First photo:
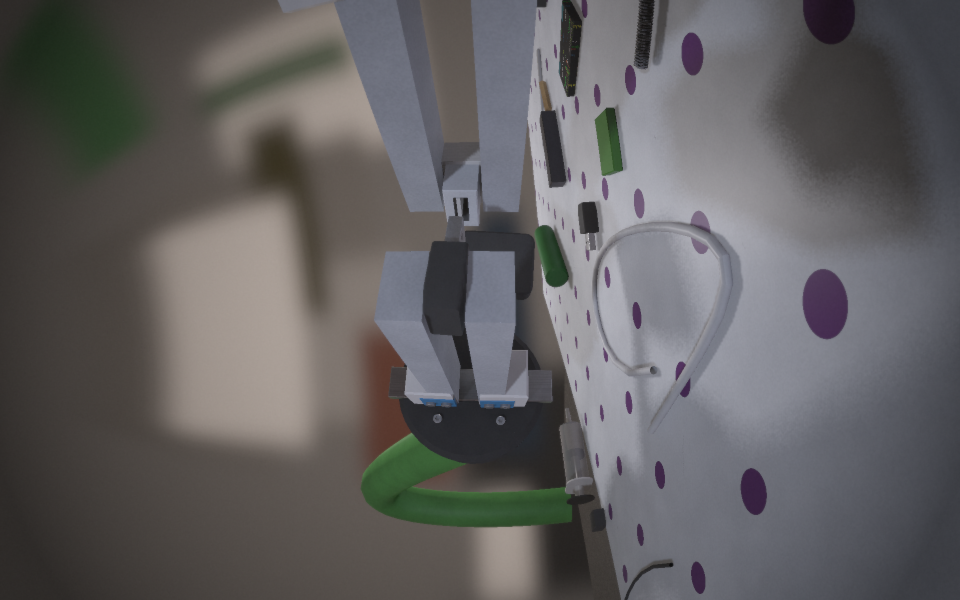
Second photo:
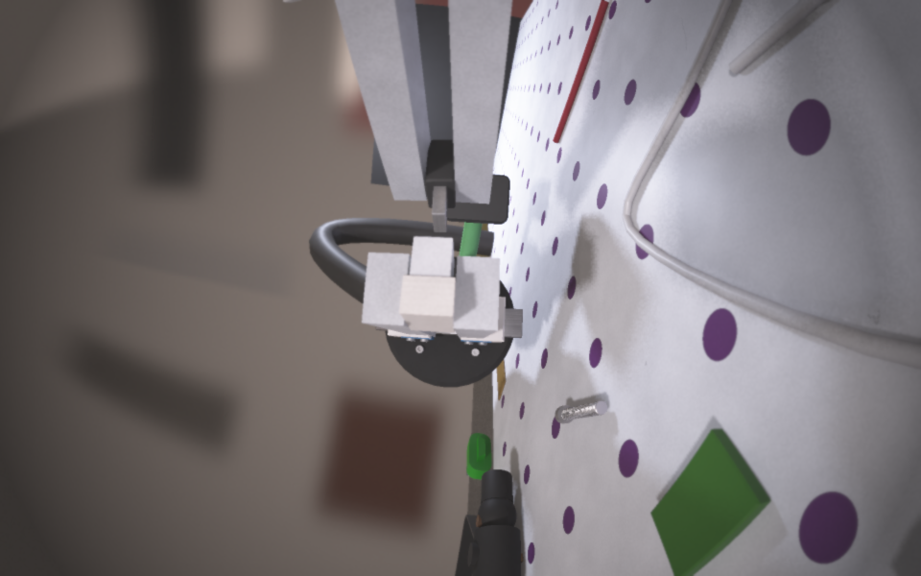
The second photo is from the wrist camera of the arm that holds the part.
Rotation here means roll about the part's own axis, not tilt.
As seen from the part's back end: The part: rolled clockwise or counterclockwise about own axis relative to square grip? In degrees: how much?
0 degrees
